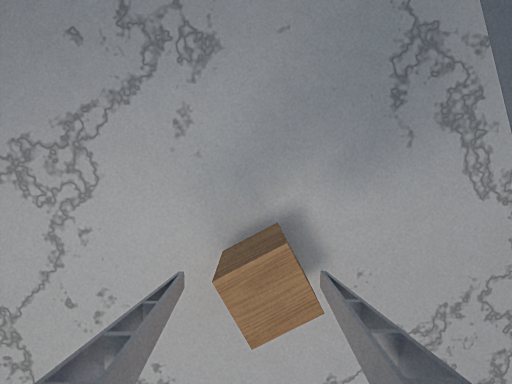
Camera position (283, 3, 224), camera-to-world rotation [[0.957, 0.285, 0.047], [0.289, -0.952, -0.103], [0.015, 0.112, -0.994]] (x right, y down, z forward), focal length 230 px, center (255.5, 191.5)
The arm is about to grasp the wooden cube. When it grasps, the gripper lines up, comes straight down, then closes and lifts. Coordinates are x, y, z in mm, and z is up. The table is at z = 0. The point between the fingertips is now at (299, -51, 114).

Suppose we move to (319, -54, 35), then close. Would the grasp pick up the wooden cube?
No.

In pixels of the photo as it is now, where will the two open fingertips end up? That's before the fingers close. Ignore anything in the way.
(233, 242) and (313, 242)

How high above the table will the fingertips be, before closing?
35 mm

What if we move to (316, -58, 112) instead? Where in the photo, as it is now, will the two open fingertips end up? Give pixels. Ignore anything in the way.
(212, 298) and (344, 297)

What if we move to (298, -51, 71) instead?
(200, 247) and (299, 247)

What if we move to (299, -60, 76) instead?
(198, 263) and (299, 262)

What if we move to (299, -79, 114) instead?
(170, 329) and (302, 328)
